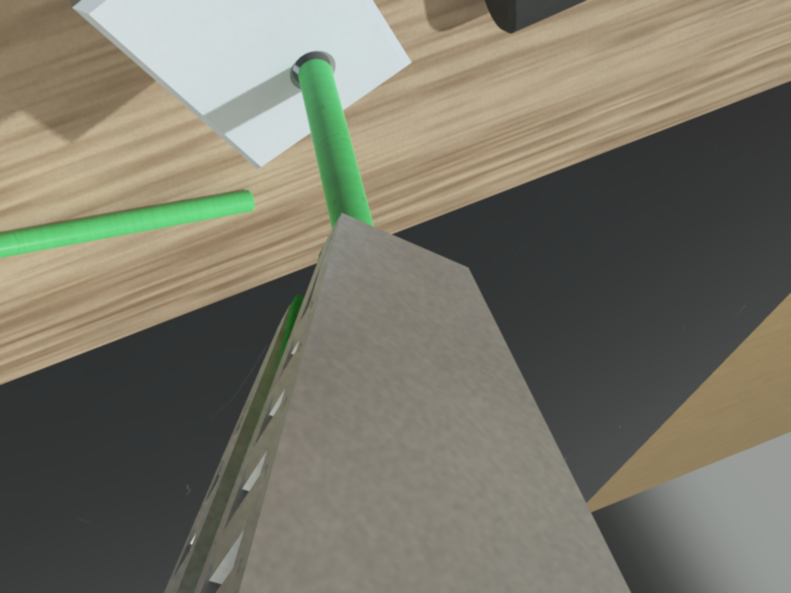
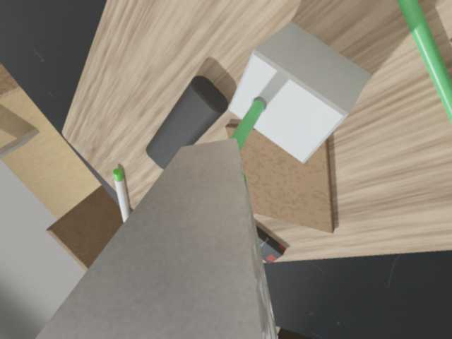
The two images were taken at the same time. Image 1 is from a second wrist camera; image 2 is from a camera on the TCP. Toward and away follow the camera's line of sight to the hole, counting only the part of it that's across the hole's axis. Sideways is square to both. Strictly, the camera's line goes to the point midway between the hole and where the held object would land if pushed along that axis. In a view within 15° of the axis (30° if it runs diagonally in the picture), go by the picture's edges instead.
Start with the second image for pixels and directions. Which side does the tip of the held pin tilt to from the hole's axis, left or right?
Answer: Left
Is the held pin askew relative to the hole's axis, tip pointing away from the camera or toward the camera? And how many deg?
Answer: Away, 9 degrees
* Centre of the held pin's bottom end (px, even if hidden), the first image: (314, 71)
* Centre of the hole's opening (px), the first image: (313, 70)
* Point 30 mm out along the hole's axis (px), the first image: (386, 212)
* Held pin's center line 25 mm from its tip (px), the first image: (342, 184)
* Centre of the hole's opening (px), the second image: (259, 104)
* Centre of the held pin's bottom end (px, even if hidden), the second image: (258, 105)
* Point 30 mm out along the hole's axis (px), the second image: (219, 144)
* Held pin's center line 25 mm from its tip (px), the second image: (238, 138)
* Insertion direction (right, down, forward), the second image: [0.53, -0.60, 0.61]
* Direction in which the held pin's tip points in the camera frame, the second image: [0.36, -0.61, 0.71]
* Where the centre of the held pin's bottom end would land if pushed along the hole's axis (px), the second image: (259, 105)
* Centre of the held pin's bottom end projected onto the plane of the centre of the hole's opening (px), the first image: (313, 69)
